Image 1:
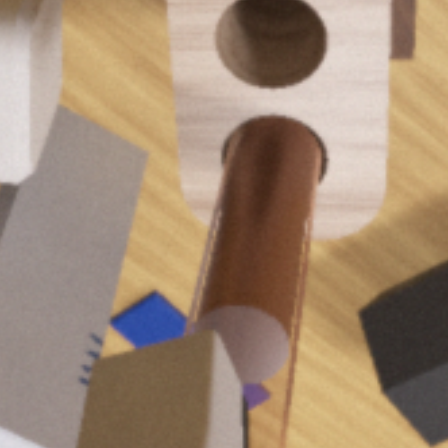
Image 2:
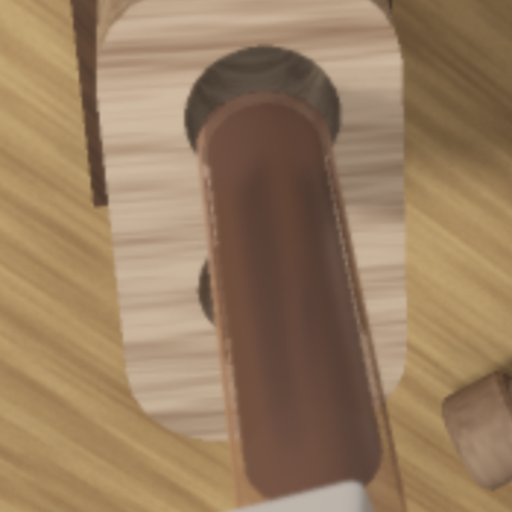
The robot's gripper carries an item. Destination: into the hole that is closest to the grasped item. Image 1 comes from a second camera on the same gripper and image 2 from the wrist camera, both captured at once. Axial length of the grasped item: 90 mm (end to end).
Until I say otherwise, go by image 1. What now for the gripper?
Swing the item's back end 5° further from the camera, pivoting on its tip. Move the item 2 mm further from the camera. Then guide it straight in.
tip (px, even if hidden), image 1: [274, 153]
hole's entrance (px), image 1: [274, 159]
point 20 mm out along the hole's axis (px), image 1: [266, 236]
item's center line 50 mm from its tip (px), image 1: [240, 345]
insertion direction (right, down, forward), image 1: [0.10, -0.58, 0.81]
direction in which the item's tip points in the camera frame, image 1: [0.12, -0.50, 0.85]
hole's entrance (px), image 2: [263, 117]
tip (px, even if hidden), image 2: [263, 143]
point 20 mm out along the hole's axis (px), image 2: [275, 211]
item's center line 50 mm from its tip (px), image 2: [313, 457]
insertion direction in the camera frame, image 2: [-0.10, -0.53, 0.84]
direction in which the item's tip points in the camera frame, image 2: [-0.12, -0.60, 0.79]
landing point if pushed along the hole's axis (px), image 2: [262, 136]
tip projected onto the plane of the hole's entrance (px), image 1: [275, 148]
